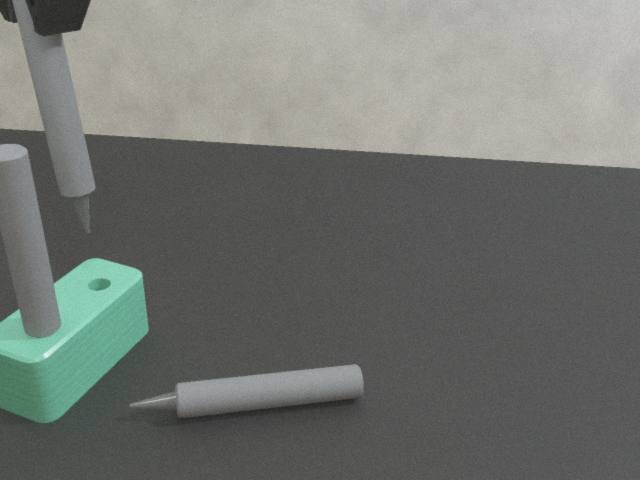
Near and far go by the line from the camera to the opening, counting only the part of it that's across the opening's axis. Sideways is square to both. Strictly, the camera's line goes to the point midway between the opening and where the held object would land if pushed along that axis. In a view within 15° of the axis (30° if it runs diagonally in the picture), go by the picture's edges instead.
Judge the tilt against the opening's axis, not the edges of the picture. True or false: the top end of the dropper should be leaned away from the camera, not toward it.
False
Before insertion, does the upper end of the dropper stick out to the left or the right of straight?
left
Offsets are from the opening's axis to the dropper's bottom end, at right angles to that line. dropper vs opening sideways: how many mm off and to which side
1.4 mm, left
